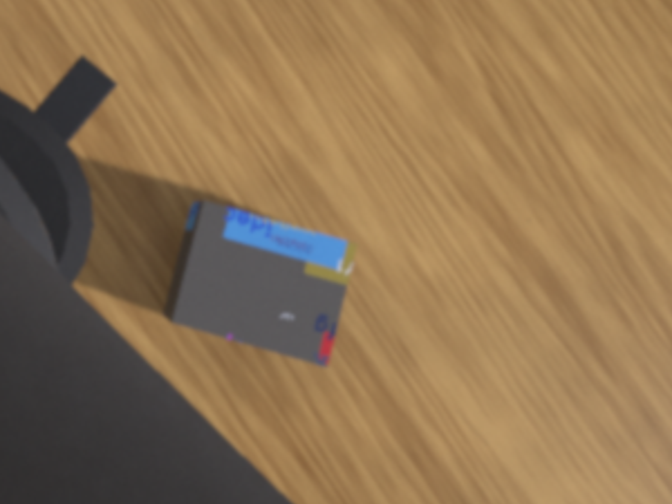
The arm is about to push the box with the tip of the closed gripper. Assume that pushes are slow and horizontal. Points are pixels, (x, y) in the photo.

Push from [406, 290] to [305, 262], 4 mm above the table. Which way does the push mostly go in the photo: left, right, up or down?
left

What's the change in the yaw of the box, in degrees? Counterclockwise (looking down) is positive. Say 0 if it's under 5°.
13
